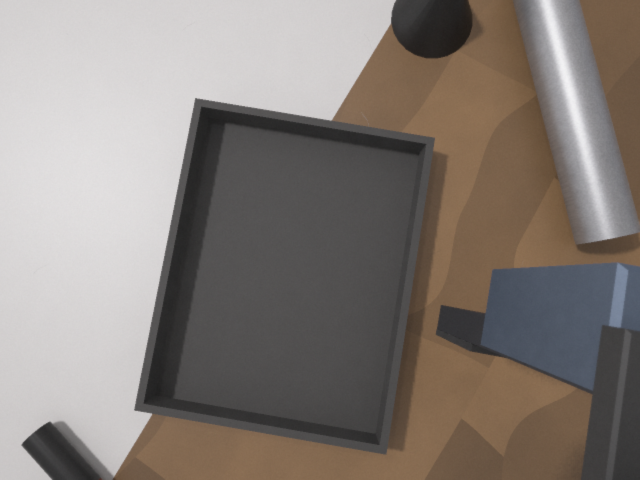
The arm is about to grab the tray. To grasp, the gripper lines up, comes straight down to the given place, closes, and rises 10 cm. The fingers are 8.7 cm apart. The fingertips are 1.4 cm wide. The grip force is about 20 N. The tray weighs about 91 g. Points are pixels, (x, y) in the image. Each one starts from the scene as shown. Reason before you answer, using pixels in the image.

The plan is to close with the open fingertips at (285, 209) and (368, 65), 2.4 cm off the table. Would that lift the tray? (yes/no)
Way in: clear.
Between the pads: nothing. They close 0.4 cm short of it.
Answer: no

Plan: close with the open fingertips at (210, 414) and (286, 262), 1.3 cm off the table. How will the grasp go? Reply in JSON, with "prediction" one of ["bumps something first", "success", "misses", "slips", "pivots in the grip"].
Way in: a finger hits the tray at (217, 424).
Answer: {"prediction": "bumps something first"}
